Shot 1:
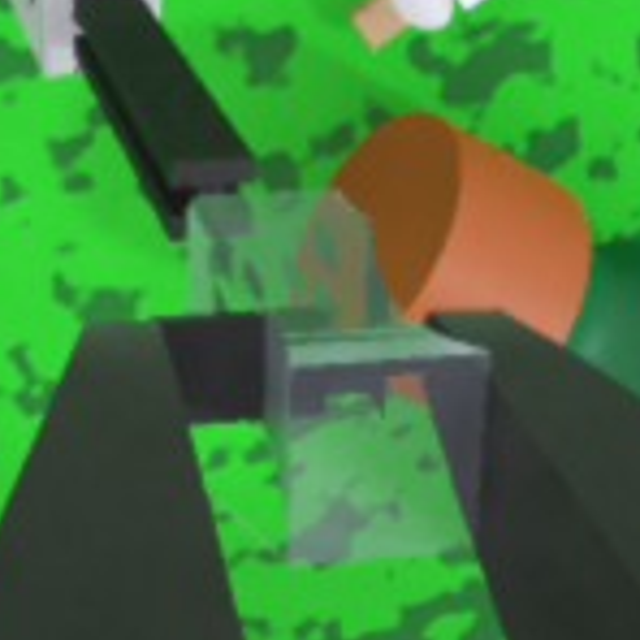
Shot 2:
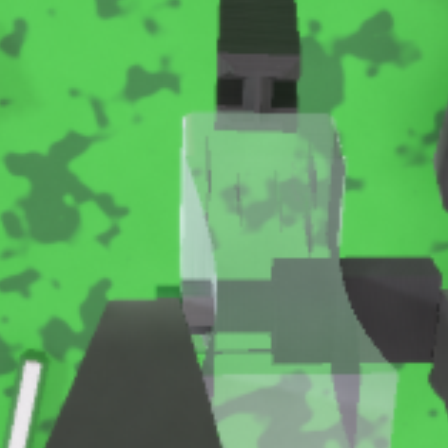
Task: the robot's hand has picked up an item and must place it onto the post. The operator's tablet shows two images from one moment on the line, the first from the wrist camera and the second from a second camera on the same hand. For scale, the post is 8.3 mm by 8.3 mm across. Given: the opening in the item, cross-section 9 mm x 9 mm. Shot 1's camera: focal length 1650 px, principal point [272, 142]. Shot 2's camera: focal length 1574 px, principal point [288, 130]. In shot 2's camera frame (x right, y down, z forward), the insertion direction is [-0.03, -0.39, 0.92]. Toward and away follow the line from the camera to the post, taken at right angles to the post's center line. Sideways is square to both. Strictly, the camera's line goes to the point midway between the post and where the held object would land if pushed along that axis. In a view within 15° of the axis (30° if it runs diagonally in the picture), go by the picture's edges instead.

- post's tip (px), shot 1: [217, 207]
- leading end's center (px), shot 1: [264, 263]
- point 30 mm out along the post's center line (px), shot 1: [310, 359]
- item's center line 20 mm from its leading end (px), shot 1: [320, 353]
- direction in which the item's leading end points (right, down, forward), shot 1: [-0.22, -0.27, 0.94]
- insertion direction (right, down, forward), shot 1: [-0.28, -0.37, 0.89]
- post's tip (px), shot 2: [257, 99]
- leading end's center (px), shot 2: [256, 176]
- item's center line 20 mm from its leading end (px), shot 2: [272, 305]
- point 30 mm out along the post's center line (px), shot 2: [261, 235]
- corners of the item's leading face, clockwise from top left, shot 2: [182, 110], [335, 111], [325, 238], [179, 239]
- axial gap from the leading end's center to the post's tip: 15.4 mm
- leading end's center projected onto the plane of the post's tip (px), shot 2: [254, 112]
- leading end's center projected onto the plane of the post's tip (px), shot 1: [220, 193]

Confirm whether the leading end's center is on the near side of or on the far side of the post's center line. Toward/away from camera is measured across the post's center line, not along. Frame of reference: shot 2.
far side

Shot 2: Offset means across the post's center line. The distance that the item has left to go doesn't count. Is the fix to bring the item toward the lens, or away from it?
Toward the lens, 1.4 mm.

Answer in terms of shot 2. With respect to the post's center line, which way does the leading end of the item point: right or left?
left

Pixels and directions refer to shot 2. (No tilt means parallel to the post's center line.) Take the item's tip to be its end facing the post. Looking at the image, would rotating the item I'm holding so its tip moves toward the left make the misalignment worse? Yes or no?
Yes

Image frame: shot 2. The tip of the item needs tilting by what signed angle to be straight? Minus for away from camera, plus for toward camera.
-7°

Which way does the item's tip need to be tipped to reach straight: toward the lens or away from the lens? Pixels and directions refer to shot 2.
Away from the lens, by 7°.

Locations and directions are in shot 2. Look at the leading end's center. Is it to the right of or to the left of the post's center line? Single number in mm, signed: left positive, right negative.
0.3
